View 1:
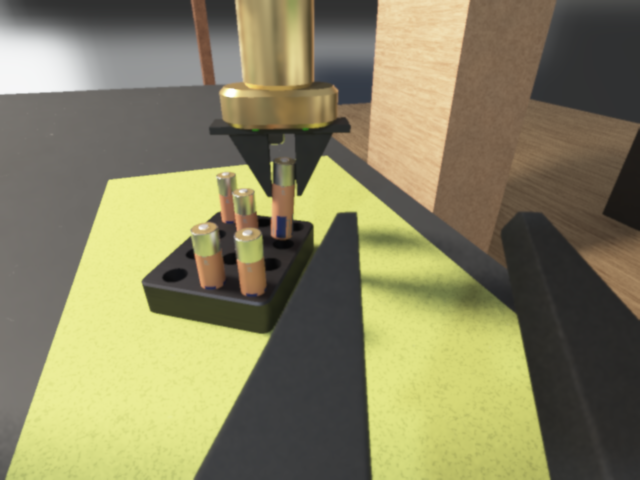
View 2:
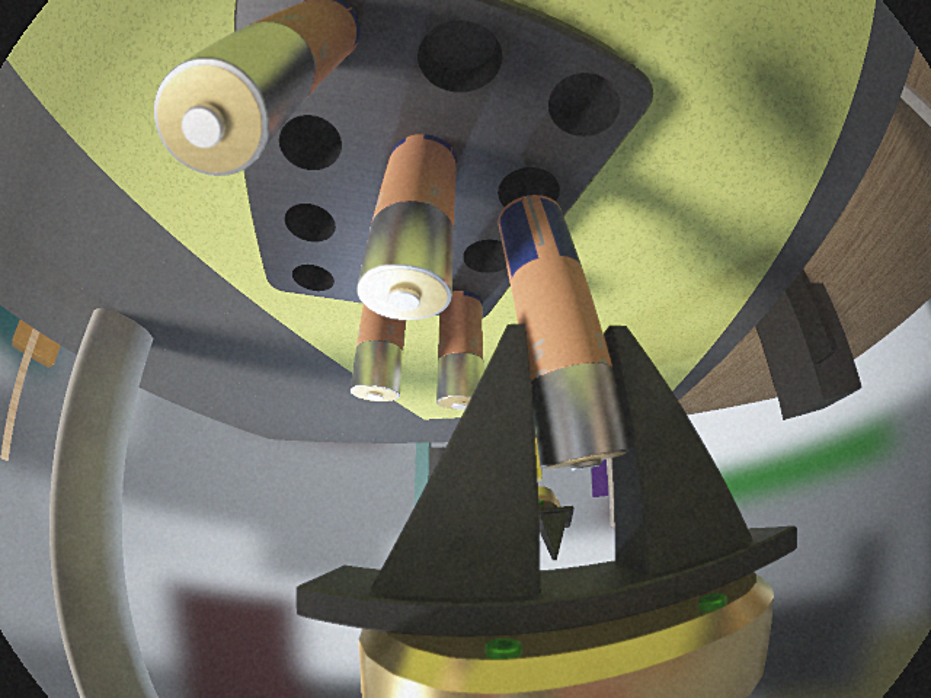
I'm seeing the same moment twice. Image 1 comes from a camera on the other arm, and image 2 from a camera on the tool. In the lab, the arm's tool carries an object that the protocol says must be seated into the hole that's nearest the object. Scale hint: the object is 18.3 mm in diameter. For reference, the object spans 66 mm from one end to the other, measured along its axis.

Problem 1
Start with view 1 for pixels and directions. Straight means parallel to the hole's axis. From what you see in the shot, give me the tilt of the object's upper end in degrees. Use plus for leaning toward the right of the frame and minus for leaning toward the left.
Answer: 4.9°
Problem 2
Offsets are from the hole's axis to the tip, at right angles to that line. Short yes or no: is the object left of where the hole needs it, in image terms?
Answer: Yes
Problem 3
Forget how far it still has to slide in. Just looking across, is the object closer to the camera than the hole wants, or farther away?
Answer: closer
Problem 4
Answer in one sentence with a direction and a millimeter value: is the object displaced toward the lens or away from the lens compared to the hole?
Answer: It is displaced 1.5 mm toward the lens.
